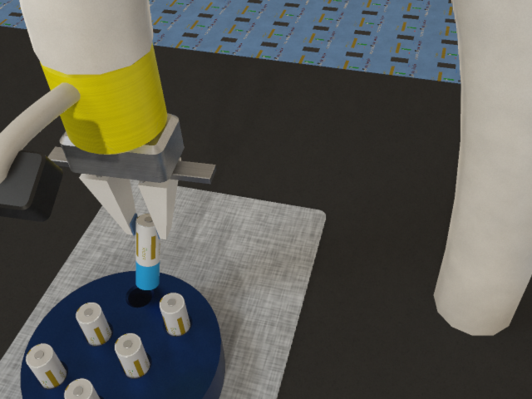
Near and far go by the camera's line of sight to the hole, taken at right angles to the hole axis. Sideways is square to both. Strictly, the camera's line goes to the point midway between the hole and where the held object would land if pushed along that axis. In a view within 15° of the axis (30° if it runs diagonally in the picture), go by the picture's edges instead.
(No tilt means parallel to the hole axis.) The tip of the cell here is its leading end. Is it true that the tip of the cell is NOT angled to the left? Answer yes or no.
no

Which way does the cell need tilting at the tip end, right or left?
Right

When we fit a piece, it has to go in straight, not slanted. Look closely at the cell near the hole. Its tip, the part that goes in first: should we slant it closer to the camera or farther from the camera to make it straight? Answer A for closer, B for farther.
B

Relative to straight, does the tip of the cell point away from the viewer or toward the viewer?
toward

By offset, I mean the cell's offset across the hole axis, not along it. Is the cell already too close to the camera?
No

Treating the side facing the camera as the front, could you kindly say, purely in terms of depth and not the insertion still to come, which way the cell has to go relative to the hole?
Toward the front

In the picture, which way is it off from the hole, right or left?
right
